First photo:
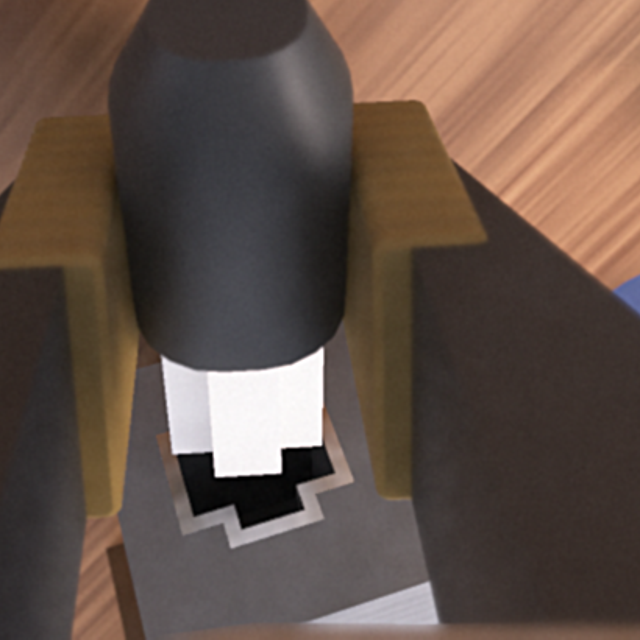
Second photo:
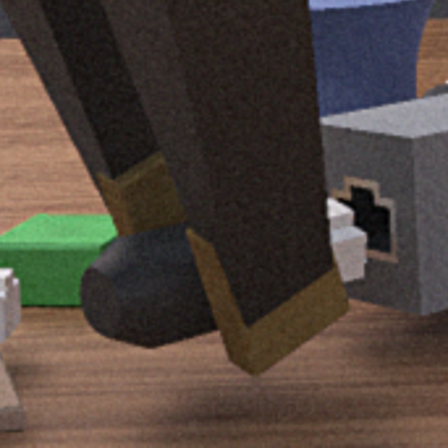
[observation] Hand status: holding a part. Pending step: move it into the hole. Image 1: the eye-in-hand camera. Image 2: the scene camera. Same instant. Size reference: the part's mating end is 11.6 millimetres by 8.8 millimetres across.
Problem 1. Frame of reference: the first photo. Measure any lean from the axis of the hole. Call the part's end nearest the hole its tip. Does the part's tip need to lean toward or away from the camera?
It needs to lean away from the camera.

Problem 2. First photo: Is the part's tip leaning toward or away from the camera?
It's leaning toward the camera.

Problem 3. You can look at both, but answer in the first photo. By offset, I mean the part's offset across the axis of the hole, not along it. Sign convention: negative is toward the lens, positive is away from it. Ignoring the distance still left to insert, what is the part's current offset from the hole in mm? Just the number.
1.4

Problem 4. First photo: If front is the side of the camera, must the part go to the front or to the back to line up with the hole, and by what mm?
To the front, 1.4 mm.

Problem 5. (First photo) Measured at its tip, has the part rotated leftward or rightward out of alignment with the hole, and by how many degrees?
Leftward, 2°

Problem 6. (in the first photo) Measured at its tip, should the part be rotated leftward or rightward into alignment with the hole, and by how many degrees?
Rightward, 2°

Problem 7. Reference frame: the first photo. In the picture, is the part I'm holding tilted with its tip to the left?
Yes

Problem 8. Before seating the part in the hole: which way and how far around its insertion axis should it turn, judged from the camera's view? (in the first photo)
counterclockwise 14°

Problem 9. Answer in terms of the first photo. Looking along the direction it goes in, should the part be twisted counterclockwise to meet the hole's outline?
Yes.
